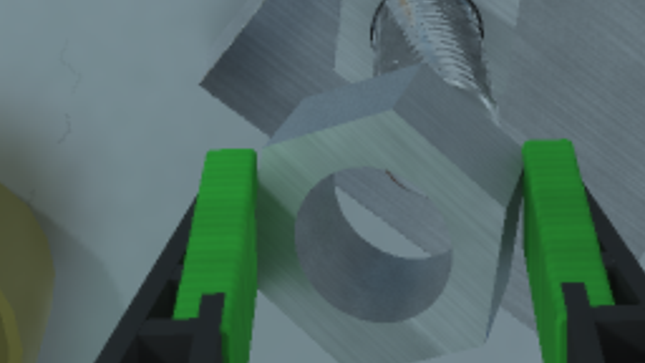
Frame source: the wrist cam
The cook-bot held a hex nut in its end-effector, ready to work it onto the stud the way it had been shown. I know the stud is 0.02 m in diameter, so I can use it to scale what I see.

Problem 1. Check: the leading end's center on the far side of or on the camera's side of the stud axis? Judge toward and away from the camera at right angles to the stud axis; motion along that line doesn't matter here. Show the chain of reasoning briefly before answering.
Leading end at [406, 186], stud at [438, 140]
Gap along the axis ≈ 20.9 mm
Pushed straight on, it lands at [403, 126]
Its miss has a component of 16.6 px towards the camera
Scale that way ≈ 6.29 px/mm
Offset = 16.6 / 6.29 = 2.6 mm
Final answer: camera's side
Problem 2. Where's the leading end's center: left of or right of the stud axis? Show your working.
Leading end at [406, 186], stud at [438, 140]
Gap along the axis ≈ 20.9 mm
Pushed straight on, it lands at [403, 126]
Its miss has a component of 34.2 px left
Scale that way ≈ 6.57 px/mm
Offset = 34.2 / 6.57 = 5.2 mm
Final answer: left
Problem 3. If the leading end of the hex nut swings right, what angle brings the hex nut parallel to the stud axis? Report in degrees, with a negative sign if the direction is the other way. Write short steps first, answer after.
Leading end at [406, 186]
10 mm back along its center line: [386, 220]
If it were straight, that would be at [407, 220]
The difference has a component of 20.8 px left
At about 7.61 px/mm, that's 20.8 / 7.61 = 2.7 mm
Its rear end leans asin(2.7 / 10) = 16° that way, so its leading end points right
Final answer: -16
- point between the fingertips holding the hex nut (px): [390, 198]
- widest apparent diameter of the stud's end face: 119 px
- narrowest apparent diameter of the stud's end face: 113 px
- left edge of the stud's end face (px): [379, 144]
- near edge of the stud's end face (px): [433, 83]
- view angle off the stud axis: 23°
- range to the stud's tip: 23.4 cm
